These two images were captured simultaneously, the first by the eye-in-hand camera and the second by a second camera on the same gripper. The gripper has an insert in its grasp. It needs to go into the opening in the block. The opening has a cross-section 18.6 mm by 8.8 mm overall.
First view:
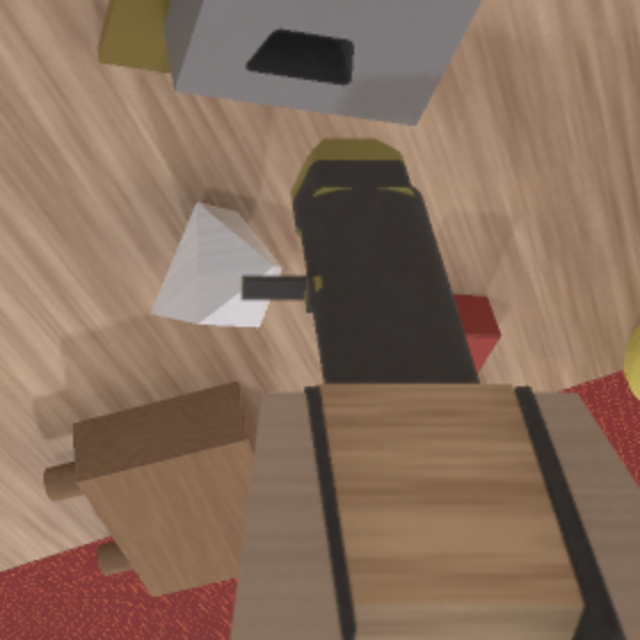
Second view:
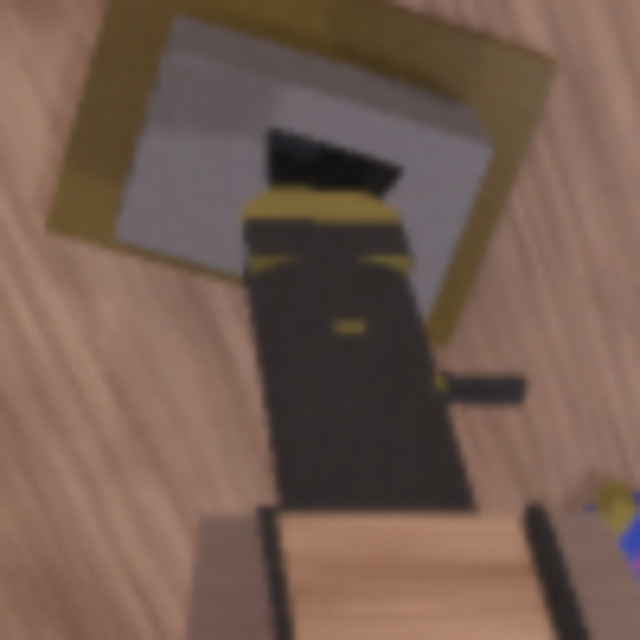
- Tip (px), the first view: (348,153)
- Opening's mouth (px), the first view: (306,56)
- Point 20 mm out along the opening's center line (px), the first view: (329,137)
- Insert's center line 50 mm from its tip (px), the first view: (398,369)
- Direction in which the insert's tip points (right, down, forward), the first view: [0.00, -0.65, 0.76]
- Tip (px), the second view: (310,210)
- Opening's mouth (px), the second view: (327,176)
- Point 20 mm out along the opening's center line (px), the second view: (335,235)
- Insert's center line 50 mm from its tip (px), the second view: (376,495)
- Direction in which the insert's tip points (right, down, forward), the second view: [0.00, -0.65, 0.76]
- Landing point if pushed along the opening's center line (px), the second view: (304,152)
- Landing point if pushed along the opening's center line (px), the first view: (323,71)
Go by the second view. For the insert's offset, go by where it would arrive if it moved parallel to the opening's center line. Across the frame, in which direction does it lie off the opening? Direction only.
left
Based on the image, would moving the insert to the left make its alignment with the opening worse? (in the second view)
Yes
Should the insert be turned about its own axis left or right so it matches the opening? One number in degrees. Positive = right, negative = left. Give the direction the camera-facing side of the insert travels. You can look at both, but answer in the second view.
14
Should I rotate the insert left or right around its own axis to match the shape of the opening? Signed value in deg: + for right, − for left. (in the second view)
14
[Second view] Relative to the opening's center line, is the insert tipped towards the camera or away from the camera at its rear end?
Away
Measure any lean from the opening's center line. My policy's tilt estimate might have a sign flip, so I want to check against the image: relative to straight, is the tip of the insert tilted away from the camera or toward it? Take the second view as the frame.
The tip is tilted toward the camera.
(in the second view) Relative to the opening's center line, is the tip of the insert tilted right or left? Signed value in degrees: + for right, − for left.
-4
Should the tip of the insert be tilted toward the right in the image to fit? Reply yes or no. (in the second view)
yes
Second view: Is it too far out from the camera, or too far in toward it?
Too far in toward the camera, 3.7 mm.
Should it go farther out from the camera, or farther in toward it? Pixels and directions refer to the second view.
Farther out from the camera, 3.7 mm.
